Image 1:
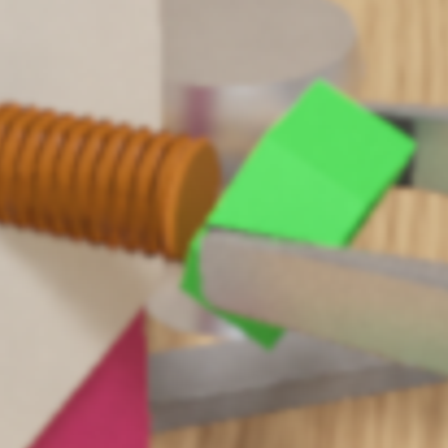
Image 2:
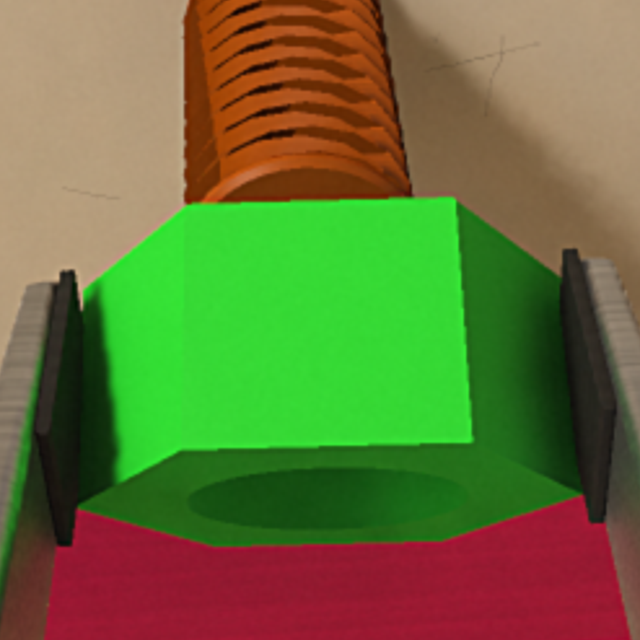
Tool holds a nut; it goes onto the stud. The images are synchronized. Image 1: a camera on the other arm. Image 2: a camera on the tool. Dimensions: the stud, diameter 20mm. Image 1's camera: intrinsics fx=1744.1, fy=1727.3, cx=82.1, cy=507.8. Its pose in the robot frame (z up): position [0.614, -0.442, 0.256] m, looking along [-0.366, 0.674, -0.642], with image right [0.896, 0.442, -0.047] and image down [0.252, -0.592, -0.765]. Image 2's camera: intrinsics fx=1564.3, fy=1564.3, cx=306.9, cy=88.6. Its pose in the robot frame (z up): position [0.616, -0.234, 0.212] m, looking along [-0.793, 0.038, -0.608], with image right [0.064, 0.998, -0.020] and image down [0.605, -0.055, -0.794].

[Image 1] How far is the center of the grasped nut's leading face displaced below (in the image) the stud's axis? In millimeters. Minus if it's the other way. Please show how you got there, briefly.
Leading end at (246, 185), stud at (197, 202)
Gap along the axis ≈ 7.4 mm
Pushed straight on, it lands at (200, 176)
Its miss has a component of 25.8 px toward the top of the picture
Scale that way ≈ 6.75 px/mm
Offset = 25.8 / 6.75 = 3.8 mm
=> -3.8
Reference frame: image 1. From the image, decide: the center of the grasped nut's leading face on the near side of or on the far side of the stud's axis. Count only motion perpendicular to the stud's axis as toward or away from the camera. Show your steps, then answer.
Image 1: leading end at (246, 185), stud at (197, 202)
Image 2: leading end at (321, 279), stud at (303, 251)
Let g be the gap along the axis, d the offset away from image 1's camera, and s the offset downward in image 1
s ≈ -3.8 mm
In image 1 it looks 6.5 mm out along the axis: 0.94 g + 0.35 d = 6.5
In image 2 it looks 1.2 mm across the axis (right is positive): 0.83 d - 0.56 s = 1.2
Solving: g = 7.3 mm, d = -1.1 mm
=> near side
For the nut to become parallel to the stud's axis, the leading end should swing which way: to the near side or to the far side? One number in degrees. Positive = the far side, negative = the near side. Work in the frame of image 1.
+12
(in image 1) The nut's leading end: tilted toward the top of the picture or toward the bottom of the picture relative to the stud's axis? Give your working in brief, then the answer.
Leading end at (246, 185)
10 mm back along its center line: (302, 224)
If it were straight, that would be at (310, 198)
The difference has a component of 27.0 px toward the bottom of the picture
At about 6.91 px/mm, that's 27.0 / 6.91 = 3.9 mm
Its tail end leans asin(3.9 / 10) = 23° that way, so its leading end points toward the top of the picture
=> up
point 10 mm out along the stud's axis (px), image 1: (260, 215)
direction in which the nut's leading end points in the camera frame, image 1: [-0.81, -0.58, 0.08]
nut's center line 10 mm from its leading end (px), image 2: (325, 406)
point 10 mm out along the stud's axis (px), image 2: (311, 339)
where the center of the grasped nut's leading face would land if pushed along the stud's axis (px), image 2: (315, 215)
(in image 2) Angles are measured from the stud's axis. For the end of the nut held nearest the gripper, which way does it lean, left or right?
left
